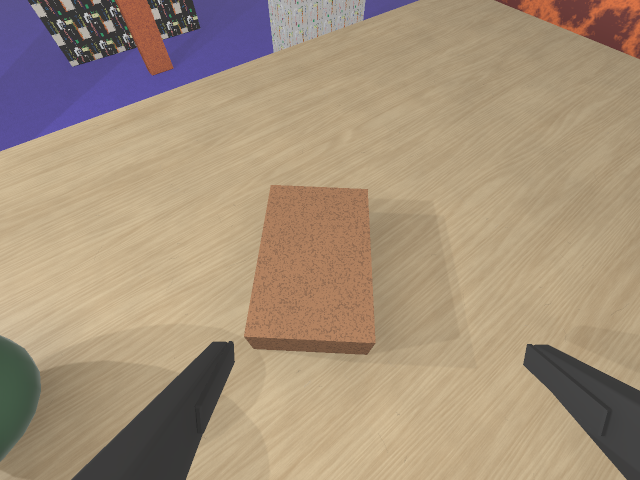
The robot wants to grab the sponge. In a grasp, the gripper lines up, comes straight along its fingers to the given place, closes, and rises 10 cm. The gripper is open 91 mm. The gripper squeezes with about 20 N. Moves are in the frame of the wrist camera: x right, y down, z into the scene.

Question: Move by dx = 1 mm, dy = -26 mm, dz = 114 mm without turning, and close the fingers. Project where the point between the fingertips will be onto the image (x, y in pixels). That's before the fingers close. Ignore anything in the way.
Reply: (348, 253)

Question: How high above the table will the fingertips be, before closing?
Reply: 8 mm

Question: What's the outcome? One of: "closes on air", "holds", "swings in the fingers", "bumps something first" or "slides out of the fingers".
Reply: bumps something first

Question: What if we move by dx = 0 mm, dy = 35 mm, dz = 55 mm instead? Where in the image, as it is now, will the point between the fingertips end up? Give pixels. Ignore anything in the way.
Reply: (357, 381)

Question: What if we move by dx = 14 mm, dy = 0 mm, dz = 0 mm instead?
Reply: (425, 352)

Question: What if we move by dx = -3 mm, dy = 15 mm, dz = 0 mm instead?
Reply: (371, 399)
